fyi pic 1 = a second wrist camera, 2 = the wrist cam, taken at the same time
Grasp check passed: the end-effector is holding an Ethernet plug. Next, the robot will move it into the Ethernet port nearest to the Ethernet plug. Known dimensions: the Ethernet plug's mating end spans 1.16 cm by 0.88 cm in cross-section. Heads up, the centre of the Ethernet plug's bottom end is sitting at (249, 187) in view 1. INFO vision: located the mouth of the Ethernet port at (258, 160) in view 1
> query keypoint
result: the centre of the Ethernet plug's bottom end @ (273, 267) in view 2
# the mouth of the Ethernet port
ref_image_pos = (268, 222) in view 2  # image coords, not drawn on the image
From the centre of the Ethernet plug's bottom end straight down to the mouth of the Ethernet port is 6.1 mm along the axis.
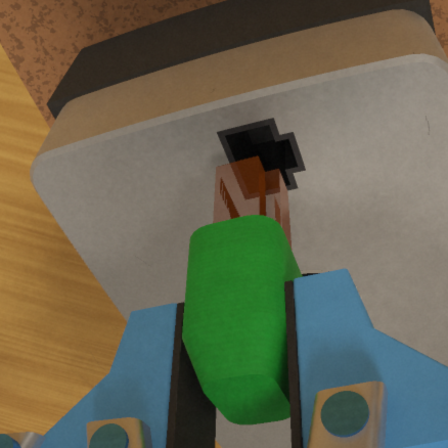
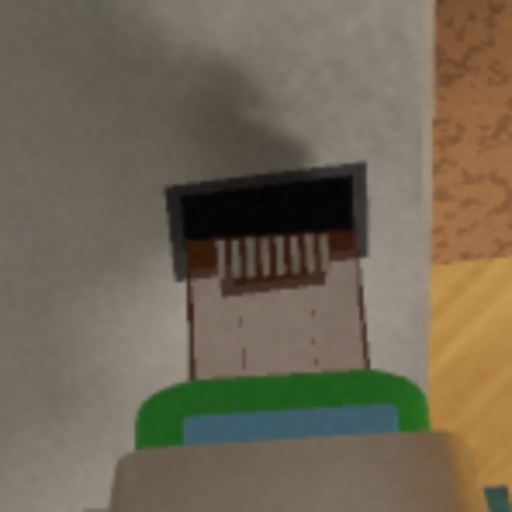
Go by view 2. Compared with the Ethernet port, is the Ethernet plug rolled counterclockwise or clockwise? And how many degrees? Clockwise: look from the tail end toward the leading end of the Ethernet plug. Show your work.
Across its leading end, its midline runs from (190, 272) to (357, 262)
Matched to the Ethernet port, that would run from (190, 272) to (357, 262)
So it's rolled about 0°
Answer: 0°

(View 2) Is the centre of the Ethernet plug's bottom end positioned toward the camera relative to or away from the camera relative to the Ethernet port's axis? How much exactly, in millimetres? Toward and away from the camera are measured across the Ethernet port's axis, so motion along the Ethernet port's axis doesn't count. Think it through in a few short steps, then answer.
View 2: leading end at (273, 267), Ethernet port at (268, 222)
View 1: leading end at (249, 187), Ethernet port at (258, 160)
Let g be the gap along the axis, d the offset away from view 2's camera, and s the offset to the right in view 2
s ≈ -0.3 mm
In view 2 it looks 3.1 mm out along the axis: 0.68 g + 0.73 d = 3.1
In view 1 it looks 4.2 mm out along the axis: 0.58 g - 0.35 d - 0.73 s = 4.2
Solving: g = 6.0 mm, d = -1.4 mm
Answer: Toward, 1.4 mm

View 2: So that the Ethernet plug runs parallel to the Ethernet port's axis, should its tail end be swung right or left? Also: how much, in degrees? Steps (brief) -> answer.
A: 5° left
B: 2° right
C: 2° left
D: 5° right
Leading end at (273, 267)
10 mm back along its center line: (279, 376)
If it were straight, that would be at (293, 372)
The difference has a component of 14.4 px left
At about 15.2 px/mm, that's 14.4 / 15.2 = 0.9 mm
Its tail end leans asin(0.9 / 10) = 5° that way, so its leading end points right
Answer: D

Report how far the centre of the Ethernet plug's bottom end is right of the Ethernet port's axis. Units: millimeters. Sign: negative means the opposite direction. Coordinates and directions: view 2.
-0.3
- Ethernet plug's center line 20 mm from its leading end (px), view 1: (249, 290)
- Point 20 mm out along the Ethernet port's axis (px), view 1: (253, 246)
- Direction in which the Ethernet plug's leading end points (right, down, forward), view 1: [0.00, -0.77, 0.64]
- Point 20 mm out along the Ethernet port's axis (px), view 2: (308, 430)
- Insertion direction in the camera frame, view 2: [-0.17, -0.77, 0.61]
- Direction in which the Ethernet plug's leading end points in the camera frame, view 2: [-0.08, -0.79, 0.60]
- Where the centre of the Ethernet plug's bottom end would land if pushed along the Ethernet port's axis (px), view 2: (262, 208)
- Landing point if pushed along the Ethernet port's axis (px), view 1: (250, 164)
